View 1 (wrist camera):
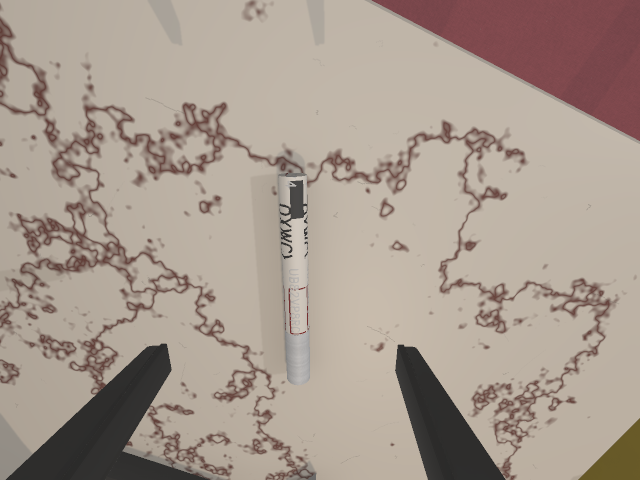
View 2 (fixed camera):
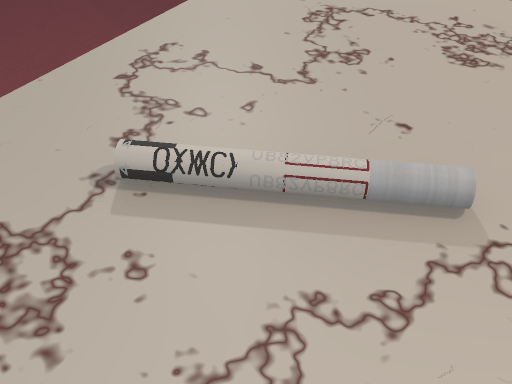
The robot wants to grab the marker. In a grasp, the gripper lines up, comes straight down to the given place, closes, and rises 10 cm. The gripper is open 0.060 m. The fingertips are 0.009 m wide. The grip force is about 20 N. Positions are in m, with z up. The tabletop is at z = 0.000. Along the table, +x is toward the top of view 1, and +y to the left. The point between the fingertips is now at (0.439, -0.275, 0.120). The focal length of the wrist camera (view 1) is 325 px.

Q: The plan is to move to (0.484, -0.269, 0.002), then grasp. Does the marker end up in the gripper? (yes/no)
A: no

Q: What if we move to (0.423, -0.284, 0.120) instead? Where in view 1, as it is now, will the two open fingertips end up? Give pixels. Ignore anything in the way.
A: (209, 403) and (422, 404)

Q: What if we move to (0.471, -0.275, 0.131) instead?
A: (120, 262) and (421, 263)
